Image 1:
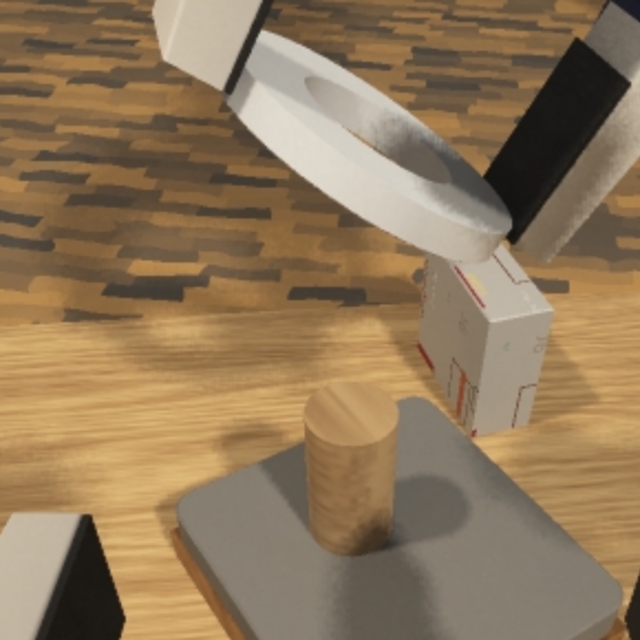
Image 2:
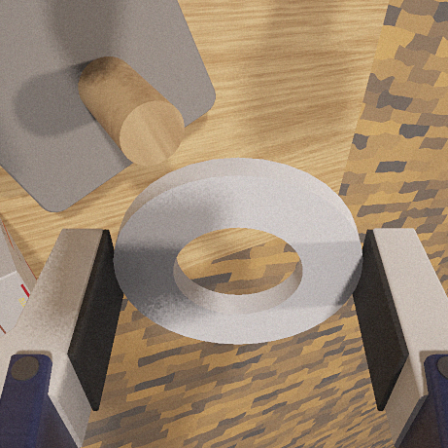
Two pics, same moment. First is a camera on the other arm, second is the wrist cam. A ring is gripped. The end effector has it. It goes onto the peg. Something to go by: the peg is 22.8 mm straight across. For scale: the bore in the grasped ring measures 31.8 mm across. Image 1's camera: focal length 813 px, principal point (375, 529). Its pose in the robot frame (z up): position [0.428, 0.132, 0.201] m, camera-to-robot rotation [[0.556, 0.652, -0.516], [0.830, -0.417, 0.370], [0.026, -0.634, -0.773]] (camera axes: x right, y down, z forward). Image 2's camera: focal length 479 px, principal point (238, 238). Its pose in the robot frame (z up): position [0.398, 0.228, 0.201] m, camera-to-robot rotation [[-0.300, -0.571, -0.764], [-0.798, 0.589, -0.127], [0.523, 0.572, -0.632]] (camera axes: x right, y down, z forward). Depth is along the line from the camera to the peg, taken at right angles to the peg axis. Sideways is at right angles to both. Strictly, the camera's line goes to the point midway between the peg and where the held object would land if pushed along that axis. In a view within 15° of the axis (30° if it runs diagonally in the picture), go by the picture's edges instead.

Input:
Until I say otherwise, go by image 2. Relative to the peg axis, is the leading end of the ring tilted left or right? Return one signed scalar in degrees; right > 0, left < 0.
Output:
+28

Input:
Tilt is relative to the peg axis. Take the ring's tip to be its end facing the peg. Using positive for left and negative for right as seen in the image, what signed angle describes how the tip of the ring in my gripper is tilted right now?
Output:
-28°

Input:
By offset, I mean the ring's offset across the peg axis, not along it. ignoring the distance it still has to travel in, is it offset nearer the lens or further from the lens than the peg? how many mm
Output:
further from the lens, 3 mm

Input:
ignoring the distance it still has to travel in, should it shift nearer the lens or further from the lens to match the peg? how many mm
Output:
nearer the lens, 3 mm

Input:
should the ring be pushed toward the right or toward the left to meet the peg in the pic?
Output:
toward the right

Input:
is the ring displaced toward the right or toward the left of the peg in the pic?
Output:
toward the left
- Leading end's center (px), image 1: (362, 161)
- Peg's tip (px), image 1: (351, 412)
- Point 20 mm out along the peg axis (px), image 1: (351, 345)
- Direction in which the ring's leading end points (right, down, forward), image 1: [-0.52, 0.65, 0.55]
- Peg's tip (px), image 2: (153, 134)
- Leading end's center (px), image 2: (238, 255)
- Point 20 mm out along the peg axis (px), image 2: (180, 163)
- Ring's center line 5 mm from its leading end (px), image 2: (238, 270)
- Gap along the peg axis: 58 mm
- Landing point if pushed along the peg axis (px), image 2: (146, 151)
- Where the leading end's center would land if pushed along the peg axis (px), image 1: (358, 396)

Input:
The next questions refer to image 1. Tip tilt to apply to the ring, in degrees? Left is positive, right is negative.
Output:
-30°

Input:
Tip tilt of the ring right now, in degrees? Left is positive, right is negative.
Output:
+30°

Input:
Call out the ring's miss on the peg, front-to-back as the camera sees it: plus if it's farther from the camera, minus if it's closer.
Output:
+6 mm

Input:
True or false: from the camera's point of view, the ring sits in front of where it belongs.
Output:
False
